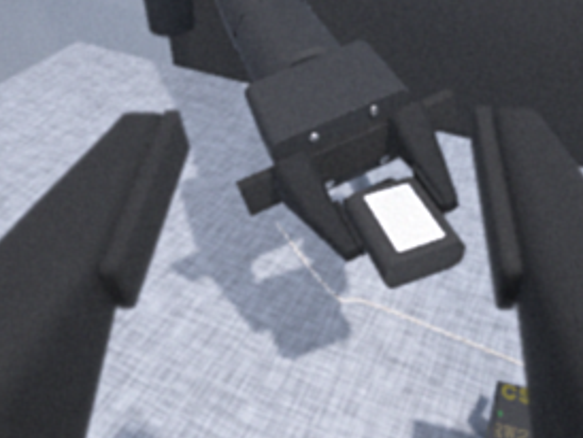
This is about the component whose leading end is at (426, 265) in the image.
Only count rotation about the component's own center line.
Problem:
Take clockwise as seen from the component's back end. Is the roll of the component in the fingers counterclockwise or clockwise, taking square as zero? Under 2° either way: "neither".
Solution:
counterclockwise
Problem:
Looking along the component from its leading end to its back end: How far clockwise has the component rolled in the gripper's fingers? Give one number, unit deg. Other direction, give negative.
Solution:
13
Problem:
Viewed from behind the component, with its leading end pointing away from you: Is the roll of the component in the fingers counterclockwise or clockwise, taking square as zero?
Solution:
counterclockwise
